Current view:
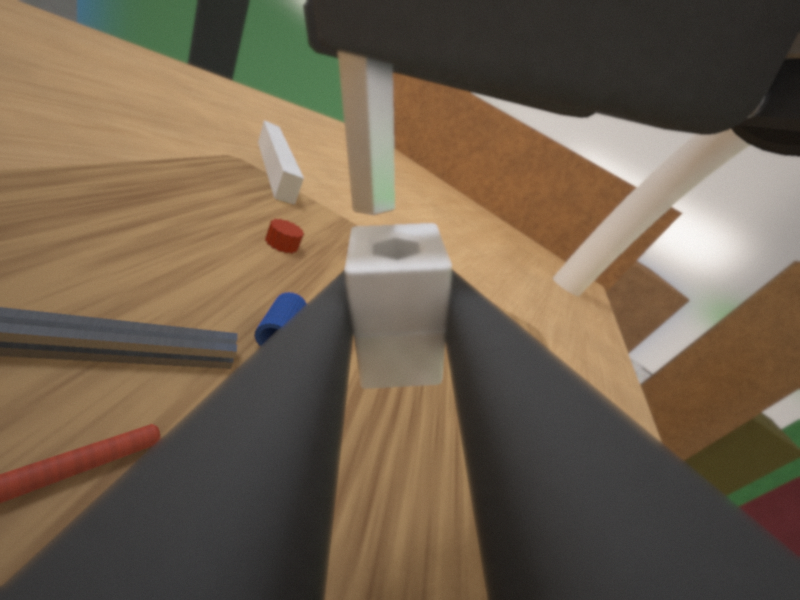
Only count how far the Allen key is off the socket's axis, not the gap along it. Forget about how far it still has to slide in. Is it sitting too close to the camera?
No

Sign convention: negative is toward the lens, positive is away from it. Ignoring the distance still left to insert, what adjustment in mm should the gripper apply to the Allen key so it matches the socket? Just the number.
-10.1

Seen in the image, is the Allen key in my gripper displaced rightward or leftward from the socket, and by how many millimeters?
Leftward, 3.4 mm
